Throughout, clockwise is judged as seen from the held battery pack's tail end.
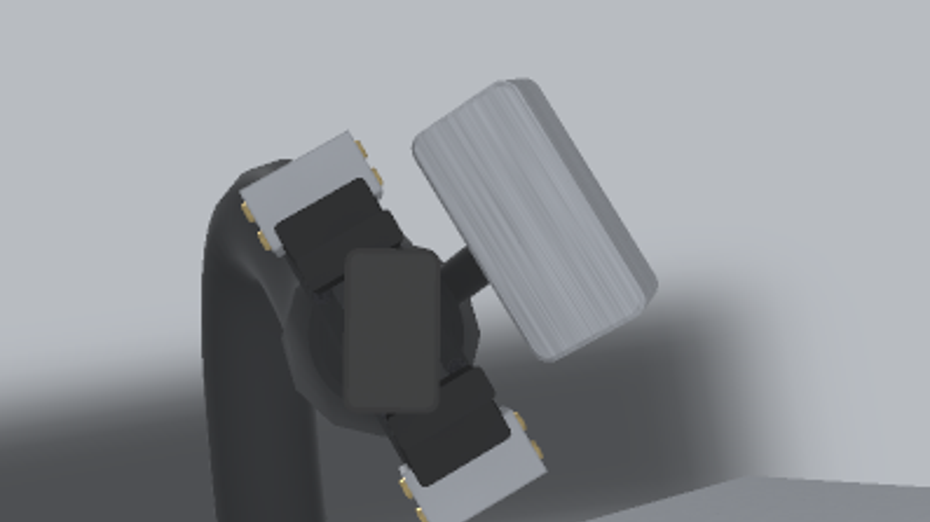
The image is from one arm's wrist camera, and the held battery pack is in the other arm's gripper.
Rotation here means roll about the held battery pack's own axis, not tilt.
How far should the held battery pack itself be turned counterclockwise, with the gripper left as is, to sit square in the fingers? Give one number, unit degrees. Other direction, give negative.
-31
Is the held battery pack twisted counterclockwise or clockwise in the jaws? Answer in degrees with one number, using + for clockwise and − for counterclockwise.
-31
